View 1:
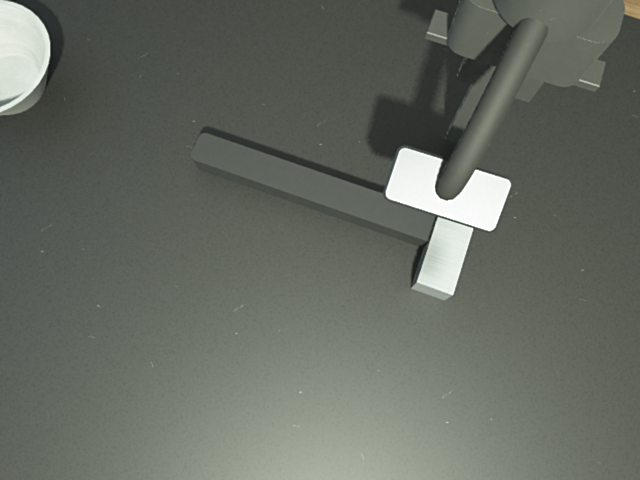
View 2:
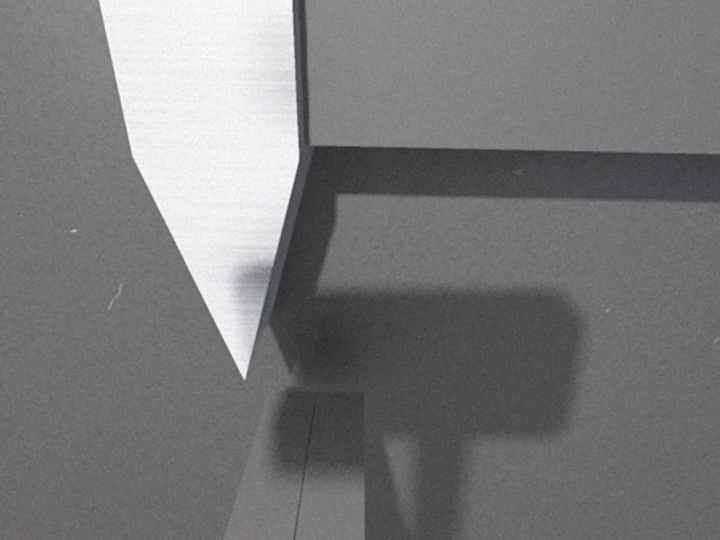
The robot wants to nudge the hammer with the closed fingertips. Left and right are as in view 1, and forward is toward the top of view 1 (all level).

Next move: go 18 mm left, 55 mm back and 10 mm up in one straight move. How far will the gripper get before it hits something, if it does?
About 16 mm
